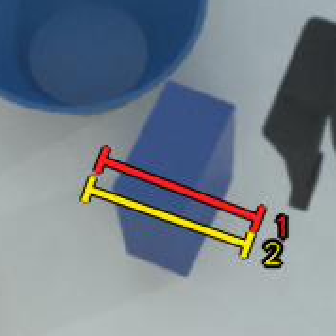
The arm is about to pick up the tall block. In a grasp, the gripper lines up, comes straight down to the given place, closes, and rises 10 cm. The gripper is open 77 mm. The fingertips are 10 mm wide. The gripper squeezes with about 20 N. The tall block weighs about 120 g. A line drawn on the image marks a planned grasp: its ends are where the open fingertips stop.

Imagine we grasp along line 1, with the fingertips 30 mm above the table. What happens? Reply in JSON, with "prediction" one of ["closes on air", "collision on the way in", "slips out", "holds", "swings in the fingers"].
{"prediction": "holds"}
